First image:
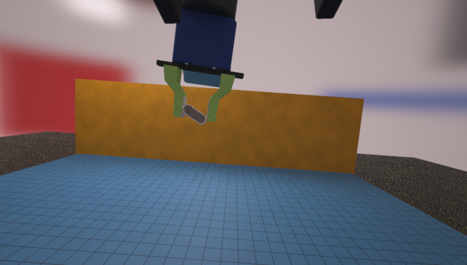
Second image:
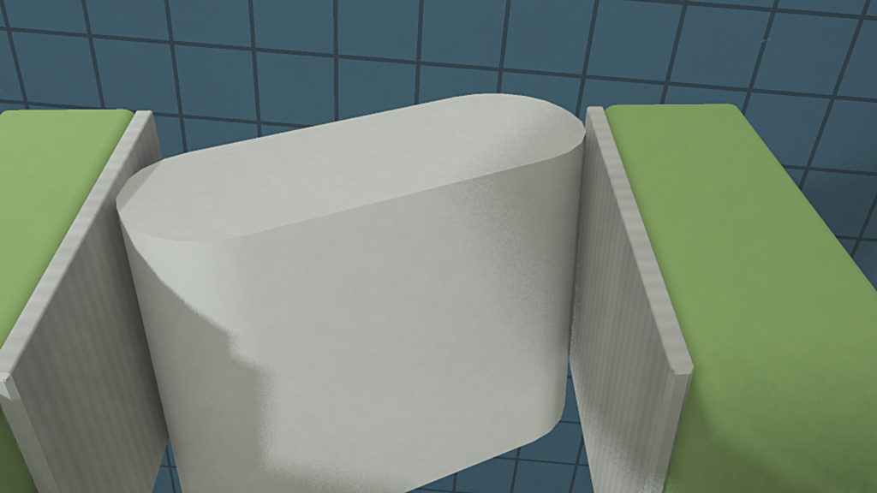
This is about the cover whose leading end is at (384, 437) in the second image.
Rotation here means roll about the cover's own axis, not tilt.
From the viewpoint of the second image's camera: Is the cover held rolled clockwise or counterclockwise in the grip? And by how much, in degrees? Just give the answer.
Counterclockwise, 27°
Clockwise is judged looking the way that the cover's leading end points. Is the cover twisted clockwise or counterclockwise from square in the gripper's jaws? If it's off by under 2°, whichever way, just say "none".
Counterclockwise
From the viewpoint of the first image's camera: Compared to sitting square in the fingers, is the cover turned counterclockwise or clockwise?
Clockwise
